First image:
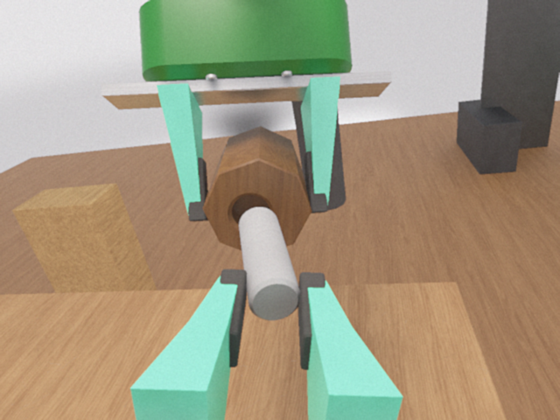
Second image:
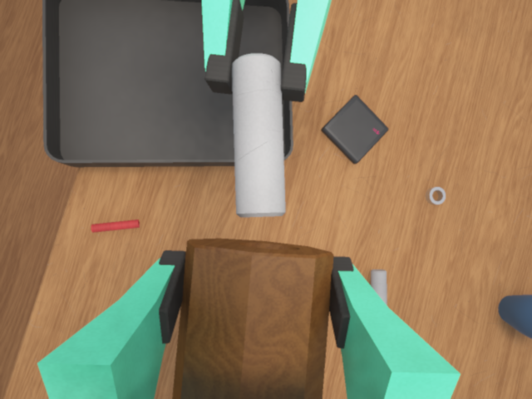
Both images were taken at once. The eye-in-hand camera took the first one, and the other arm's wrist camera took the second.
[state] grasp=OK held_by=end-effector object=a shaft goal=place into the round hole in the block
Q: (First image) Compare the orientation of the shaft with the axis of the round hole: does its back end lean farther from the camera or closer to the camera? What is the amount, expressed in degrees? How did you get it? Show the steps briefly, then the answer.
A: Tip at [258, 223]
50 mm back along its center line: [274, 296]
If it were straight, that would be at [255, 298]
The difference has a component of 1.5 px closer to the camera
At about 2.54 px/mm, that's 1.5 / 2.54 = 0.6 mm
Its back end leans asin(0.6 / 50) = 1° that way, so its tip points farther from the camera
Answer: 1° closer
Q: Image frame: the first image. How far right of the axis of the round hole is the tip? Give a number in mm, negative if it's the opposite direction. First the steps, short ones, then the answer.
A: Tip at [258, 223], round hole at [250, 214]
Gap along the axis ≈ 9.6 mm
Pushed straight in, it lands at [258, 213]
Its miss has a component of 7.9 px right
Scale that way ≈ 2.23 px/mm
Offset = 7.9 / 2.23 = 3.5 mm
Answer: +3.5
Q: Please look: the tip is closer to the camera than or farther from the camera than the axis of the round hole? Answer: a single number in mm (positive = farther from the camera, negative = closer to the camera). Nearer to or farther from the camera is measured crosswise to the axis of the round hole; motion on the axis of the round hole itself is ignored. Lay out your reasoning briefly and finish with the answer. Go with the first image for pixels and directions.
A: The first image: tip at [258, 223], round hole at [250, 214]
The second image: tip at [261, 216], round hole at [269, 246]
Let g be the gap along the axis, d the offset away from the first image's camera, and s the offset to the right in the first image
s ≈ 3.6 mm
In the first image it looks 3.8 mm out along the axis: 0.45 g + 0.89 d - 0.02 s = 3.8
In the second image it looks 9.5 mm out along the axis: 1.0 g + 0.08 d + 0.01 s = 9.5
Solving: g = 9.5 mm, d = -0.5 mm
Answer: -0.5
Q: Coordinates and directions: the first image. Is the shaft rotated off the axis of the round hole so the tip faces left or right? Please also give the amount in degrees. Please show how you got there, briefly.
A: Tip at [258, 223]
50 mm back along its center line: [274, 296]
If it were straight, that would be at [255, 298]
The difference has a component of 18.7 px right
At about 3.18 px/mm, that's 18.7 / 3.18 = 5.9 mm
Its back end leans asin(5.9 / 50) = 7° that way, so its tip points left
Answer: 7° left
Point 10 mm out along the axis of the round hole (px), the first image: [249, 224]
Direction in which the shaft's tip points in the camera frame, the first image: [-0.17, -0.44, 0.88]
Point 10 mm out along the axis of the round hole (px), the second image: [271, 216]
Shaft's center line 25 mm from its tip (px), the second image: [258, 142]
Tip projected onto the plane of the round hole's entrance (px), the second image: [258, 245]
